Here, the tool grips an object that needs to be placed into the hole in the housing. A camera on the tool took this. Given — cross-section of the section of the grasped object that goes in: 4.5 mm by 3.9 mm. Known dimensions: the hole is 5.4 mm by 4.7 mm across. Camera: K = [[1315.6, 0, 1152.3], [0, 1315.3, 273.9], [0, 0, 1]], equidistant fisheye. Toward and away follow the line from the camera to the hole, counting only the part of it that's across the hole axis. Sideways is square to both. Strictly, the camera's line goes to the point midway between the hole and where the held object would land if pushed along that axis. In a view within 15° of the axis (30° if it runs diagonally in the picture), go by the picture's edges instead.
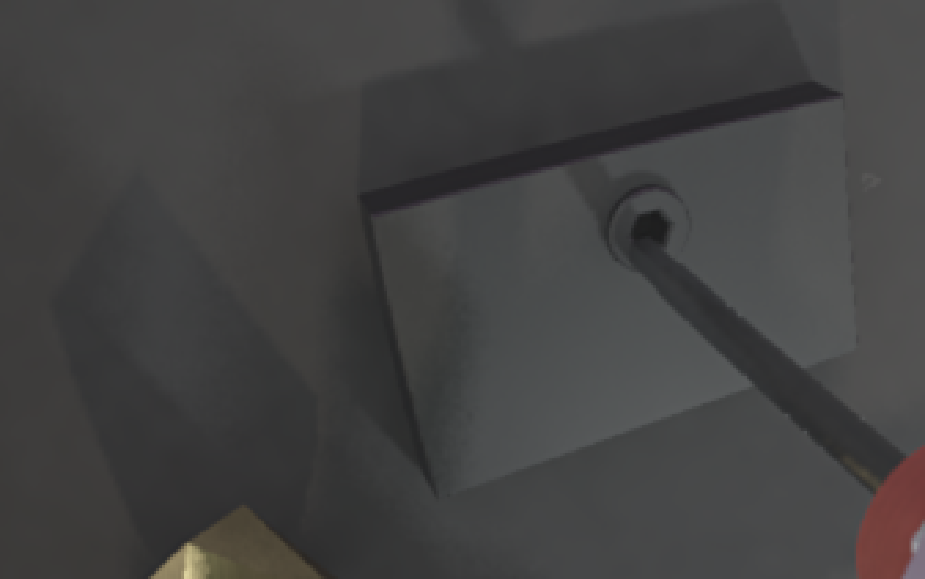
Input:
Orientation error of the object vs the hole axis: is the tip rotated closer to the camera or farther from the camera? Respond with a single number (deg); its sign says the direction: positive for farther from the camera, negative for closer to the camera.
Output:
1
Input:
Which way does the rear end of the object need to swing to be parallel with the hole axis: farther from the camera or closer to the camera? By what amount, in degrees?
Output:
Farther, 1°
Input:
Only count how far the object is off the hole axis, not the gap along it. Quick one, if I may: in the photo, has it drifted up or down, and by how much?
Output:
Down, 3 mm
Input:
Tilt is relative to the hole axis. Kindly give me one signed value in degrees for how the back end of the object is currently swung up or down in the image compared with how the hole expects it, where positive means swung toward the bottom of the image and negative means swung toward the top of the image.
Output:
+2°
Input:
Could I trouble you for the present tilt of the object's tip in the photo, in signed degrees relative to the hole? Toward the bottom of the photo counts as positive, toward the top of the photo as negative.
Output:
-2°
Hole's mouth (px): [651, 231]
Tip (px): [642, 252]
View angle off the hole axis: 30°
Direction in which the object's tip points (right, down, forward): [-0.66, -0.34, 0.67]
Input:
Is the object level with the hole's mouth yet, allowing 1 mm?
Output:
Yes
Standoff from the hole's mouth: 0 mm
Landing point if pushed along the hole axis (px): [641, 252]
